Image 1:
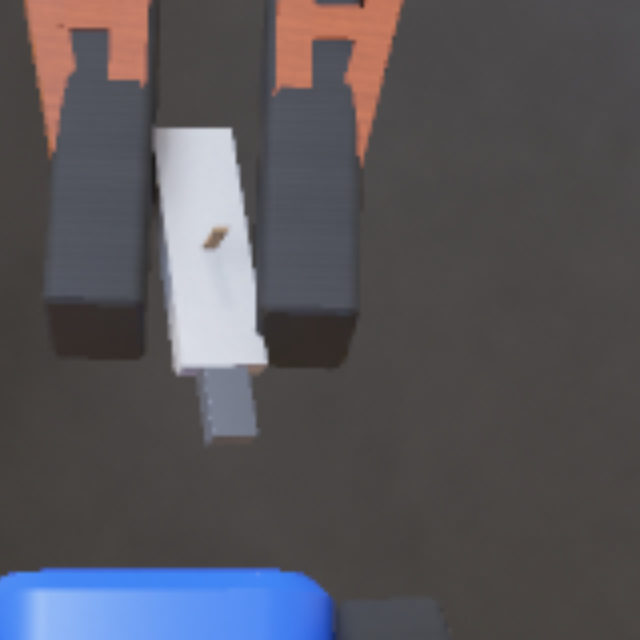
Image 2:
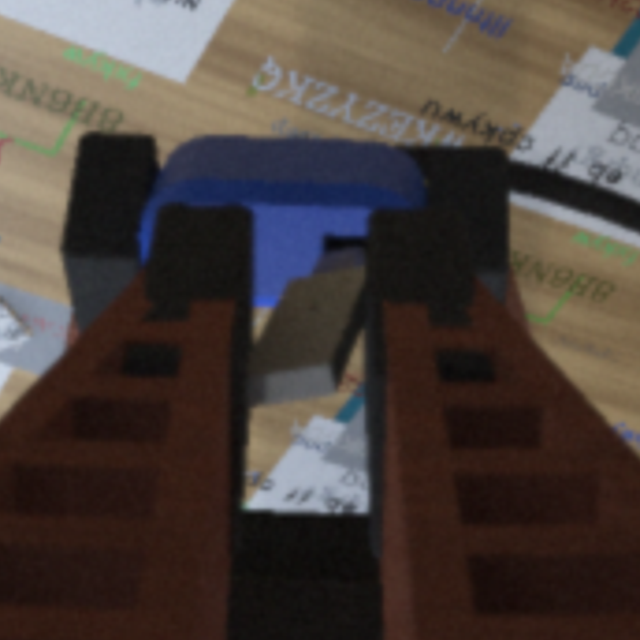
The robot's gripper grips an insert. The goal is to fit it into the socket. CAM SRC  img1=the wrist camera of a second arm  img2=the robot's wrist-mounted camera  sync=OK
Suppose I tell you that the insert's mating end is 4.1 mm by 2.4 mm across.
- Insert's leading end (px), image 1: (231, 440)
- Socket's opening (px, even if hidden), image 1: (232, 584)
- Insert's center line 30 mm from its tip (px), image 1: (188, 134)
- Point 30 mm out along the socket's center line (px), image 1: (227, 248)
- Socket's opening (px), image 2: (345, 248)
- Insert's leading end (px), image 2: (343, 261)
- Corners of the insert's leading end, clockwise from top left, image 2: (319, 253), (361, 245), (367, 269), (325, 277)
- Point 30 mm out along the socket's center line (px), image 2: (333, 376)
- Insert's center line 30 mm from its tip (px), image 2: (285, 386)
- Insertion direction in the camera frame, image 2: [0.01, -0.19, 0.98]
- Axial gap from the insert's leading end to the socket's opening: 13.7 mm
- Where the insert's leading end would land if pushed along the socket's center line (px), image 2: (348, 210)
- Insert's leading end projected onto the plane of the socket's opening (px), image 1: (234, 594)

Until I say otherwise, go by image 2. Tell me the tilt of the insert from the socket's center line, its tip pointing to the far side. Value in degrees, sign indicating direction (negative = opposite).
1.9

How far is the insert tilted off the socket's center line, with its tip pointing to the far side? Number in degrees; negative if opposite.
1.9

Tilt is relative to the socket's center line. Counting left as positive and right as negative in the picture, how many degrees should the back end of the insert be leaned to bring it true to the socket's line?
-7.0°

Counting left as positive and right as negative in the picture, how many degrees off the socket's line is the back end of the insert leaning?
7.0°

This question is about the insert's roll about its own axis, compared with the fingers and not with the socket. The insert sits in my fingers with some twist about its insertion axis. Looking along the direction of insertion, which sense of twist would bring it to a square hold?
Clockwise

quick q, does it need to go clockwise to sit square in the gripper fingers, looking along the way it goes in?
yes

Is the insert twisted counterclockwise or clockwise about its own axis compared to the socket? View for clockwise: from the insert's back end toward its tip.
Counterclockwise

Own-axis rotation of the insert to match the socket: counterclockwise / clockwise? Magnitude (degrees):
Clockwise, 15.1°

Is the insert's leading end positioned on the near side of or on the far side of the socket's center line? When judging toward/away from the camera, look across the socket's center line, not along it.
Near side
